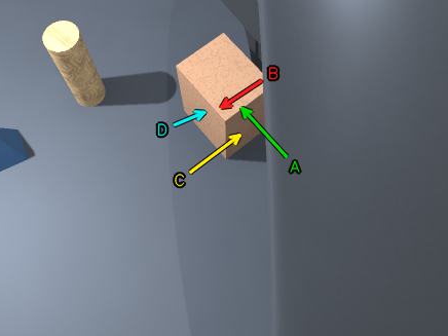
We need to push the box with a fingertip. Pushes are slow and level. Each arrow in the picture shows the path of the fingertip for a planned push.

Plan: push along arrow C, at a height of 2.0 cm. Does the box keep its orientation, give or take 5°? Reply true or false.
false
